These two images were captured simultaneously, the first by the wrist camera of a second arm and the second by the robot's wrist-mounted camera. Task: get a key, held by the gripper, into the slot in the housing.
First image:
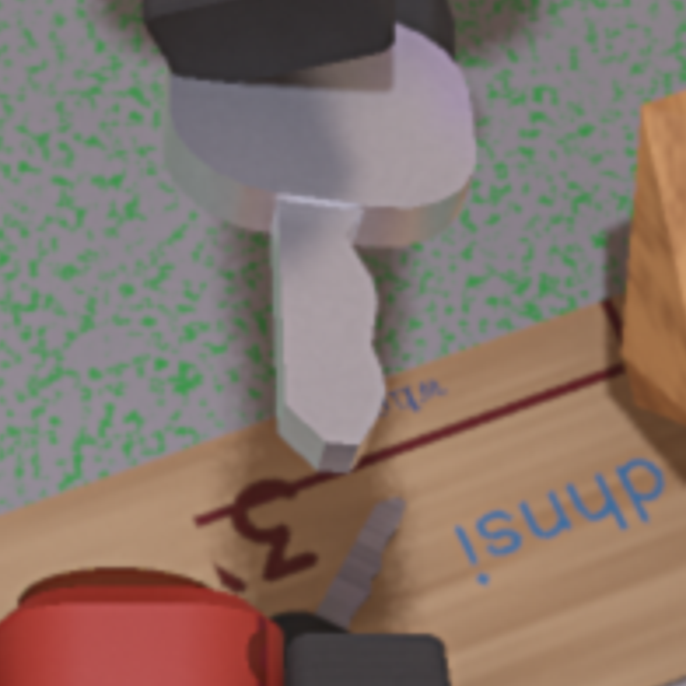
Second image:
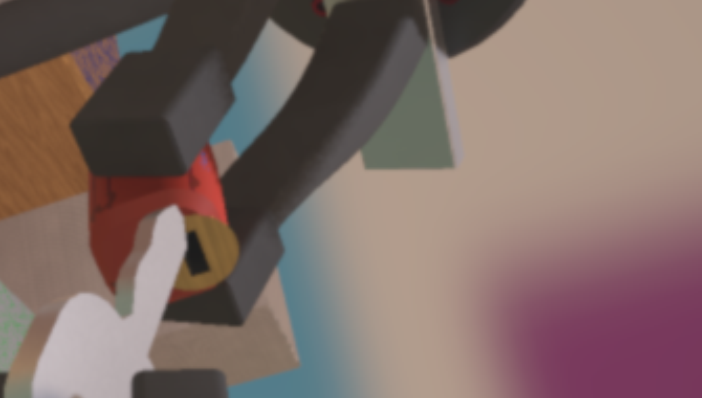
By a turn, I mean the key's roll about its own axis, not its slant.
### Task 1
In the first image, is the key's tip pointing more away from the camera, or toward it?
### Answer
toward
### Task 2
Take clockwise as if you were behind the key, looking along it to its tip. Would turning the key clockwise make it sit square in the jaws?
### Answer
yes
